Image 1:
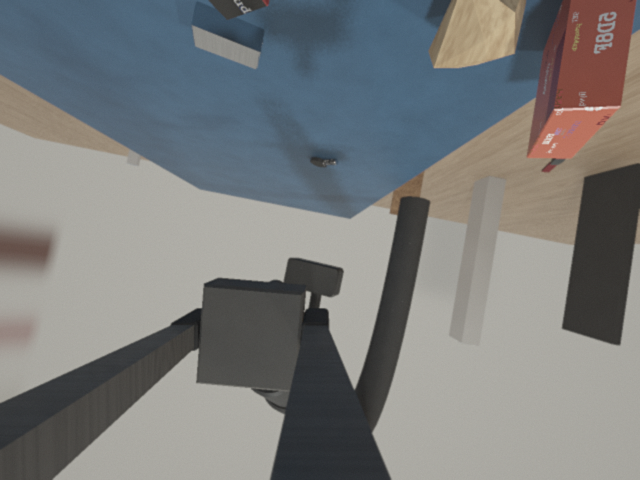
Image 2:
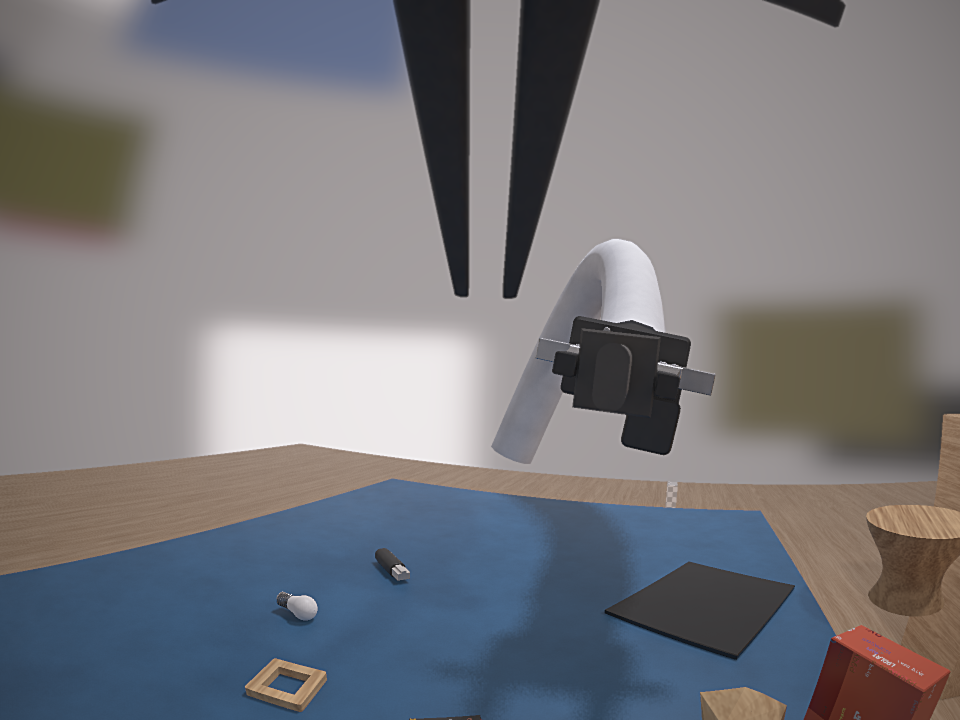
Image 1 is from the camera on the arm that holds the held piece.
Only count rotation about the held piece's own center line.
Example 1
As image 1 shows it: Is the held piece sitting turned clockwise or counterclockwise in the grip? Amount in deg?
5° clockwise
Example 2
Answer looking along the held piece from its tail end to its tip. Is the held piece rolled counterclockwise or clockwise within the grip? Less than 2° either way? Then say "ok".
clockwise
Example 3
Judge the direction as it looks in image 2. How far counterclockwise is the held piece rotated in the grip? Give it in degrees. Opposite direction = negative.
5
